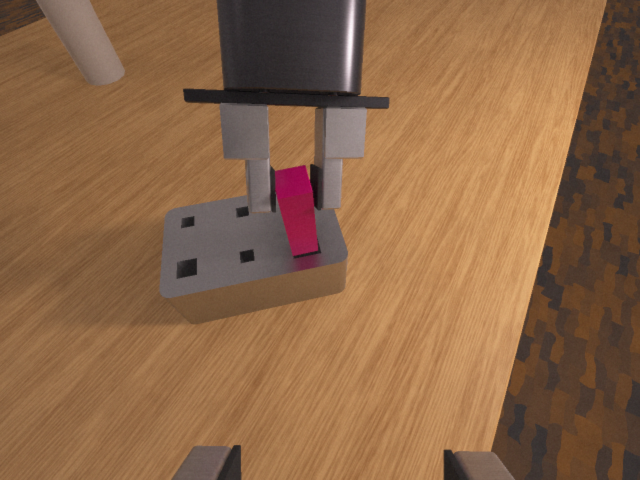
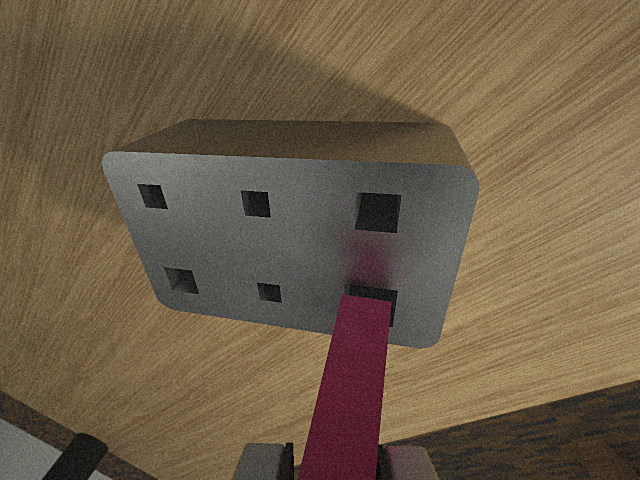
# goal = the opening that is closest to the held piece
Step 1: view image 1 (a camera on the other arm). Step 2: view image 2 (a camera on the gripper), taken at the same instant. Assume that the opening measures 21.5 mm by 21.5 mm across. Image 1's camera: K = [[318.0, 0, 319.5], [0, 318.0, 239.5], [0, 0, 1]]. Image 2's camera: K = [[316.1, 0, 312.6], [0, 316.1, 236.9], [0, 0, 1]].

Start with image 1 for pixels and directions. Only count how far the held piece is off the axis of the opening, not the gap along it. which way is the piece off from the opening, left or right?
left
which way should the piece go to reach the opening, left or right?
right
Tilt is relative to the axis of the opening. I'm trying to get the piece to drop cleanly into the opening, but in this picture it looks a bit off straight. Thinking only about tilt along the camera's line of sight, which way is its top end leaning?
Toward the camera
